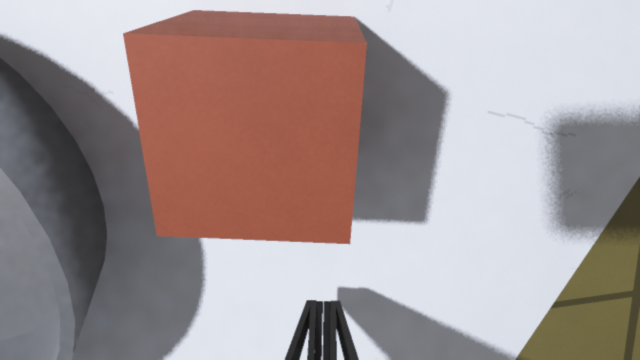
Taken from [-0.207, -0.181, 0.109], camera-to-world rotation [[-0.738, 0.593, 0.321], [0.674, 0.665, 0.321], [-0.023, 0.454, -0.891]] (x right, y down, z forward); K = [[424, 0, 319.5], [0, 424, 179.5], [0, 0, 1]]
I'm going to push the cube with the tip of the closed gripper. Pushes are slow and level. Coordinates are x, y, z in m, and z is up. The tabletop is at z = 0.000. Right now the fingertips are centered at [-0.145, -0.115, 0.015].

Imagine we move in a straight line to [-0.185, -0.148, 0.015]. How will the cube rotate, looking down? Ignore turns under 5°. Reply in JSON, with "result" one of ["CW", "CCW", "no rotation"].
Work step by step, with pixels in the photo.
The push goes from [323, 308] to [354, 150].
In the photo, it goes mostly up.
The center of mass is at [264, 116]. Projected to the push's height, it's at [267, 110].
The push's line passes right of the center of mass.
Pushing up, right of the center of mass, turns it counterclockwise.
Answer: {"result": "CCW"}

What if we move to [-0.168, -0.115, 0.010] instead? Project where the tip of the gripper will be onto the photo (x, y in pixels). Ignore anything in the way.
[383, 257]
